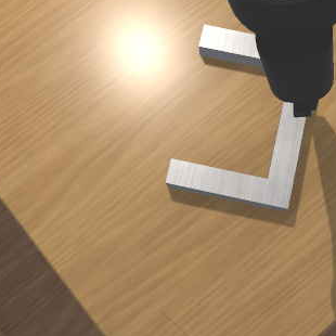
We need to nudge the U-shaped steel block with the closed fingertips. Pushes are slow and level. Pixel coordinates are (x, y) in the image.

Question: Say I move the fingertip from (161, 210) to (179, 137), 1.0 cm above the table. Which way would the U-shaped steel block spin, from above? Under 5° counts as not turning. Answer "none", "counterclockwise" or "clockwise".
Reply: clockwise
